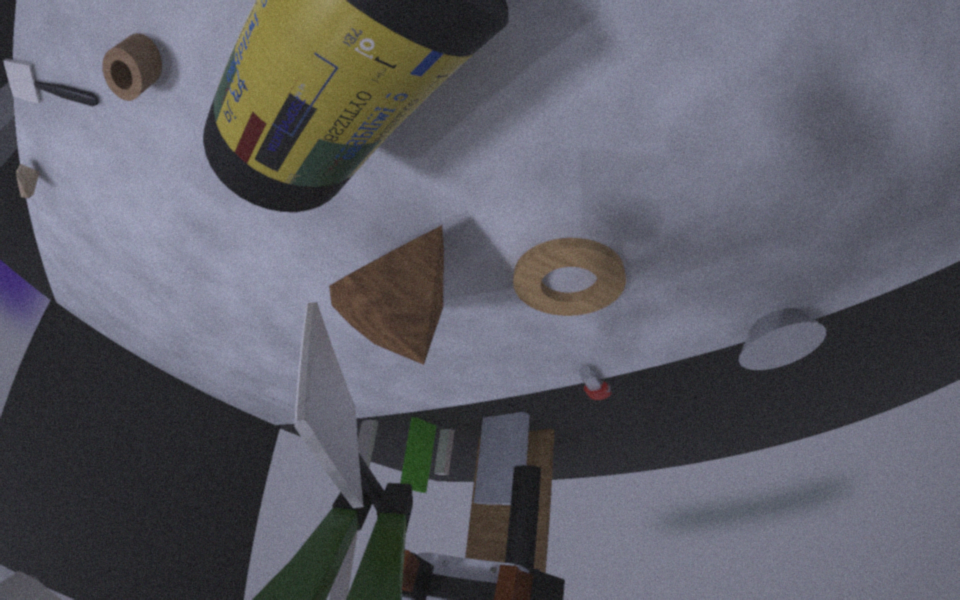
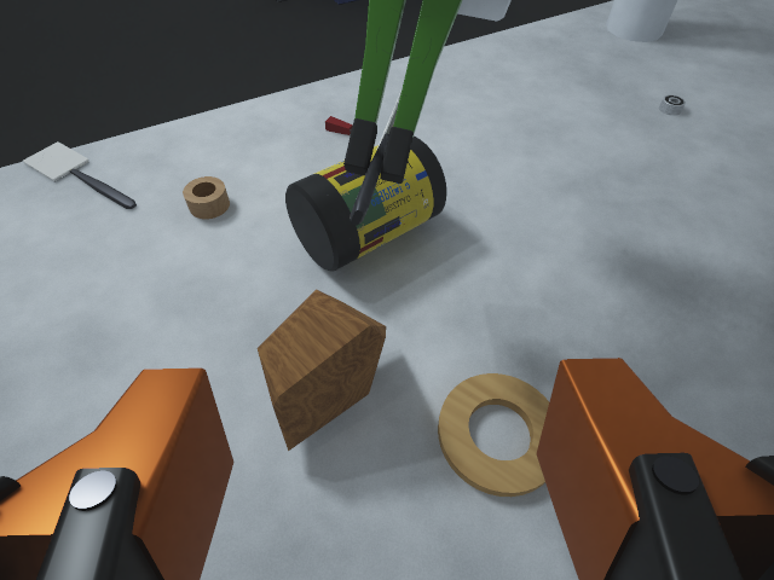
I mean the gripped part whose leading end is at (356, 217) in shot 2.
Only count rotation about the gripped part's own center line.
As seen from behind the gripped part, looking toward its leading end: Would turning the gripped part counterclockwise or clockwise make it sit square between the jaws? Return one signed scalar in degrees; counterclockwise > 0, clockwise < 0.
-13
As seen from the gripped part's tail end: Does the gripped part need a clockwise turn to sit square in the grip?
yes
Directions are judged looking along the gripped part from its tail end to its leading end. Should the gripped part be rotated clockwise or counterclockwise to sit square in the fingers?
clockwise
